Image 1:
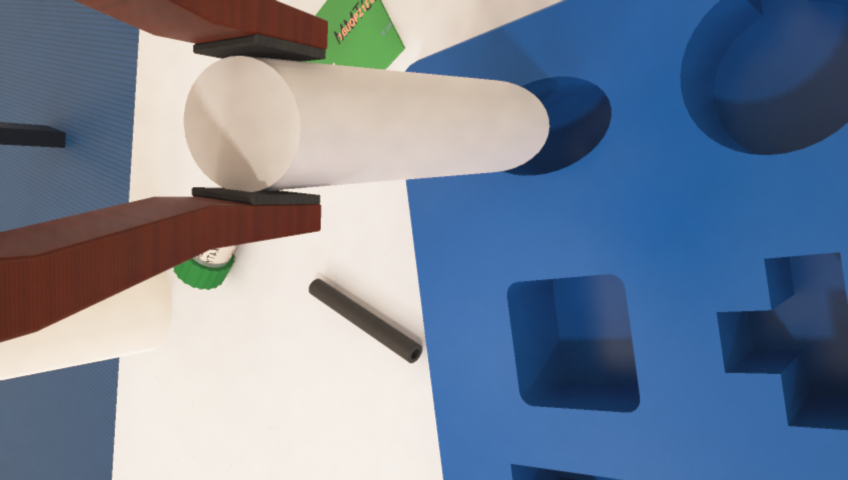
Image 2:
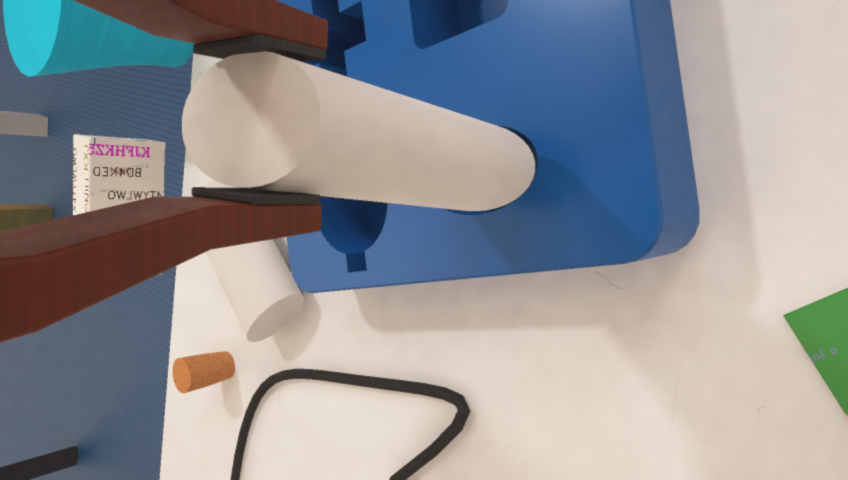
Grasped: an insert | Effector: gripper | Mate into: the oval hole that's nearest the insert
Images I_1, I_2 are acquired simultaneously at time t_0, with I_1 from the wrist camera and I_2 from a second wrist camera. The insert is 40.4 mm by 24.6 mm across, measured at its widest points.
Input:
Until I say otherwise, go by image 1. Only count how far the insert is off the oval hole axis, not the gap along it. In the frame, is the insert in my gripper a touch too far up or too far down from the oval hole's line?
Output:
down
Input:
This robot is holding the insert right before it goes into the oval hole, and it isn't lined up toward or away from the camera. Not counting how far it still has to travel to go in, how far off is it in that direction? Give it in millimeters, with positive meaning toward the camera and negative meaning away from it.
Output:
-8.0 mm
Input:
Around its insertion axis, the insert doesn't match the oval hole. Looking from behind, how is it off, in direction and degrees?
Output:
Clockwise by 14°
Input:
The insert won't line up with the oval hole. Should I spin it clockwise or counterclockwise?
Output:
Spin it 14° counterclockwise.
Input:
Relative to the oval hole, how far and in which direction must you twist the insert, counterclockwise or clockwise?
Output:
Twist it 14° counterclockwise.
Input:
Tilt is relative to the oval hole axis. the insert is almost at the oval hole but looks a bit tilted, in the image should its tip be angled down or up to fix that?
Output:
its tip should be angled down.
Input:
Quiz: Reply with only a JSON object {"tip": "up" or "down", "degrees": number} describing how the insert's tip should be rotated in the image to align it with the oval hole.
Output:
{"tip": "down", "degrees": 5}
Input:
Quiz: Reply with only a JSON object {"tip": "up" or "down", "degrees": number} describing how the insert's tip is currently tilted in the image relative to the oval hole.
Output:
{"tip": "up", "degrees": 5}
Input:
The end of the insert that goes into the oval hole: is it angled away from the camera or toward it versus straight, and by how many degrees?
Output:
Toward the camera, 2°
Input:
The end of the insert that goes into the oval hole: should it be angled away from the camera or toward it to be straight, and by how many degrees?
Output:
Away from the camera, 2°
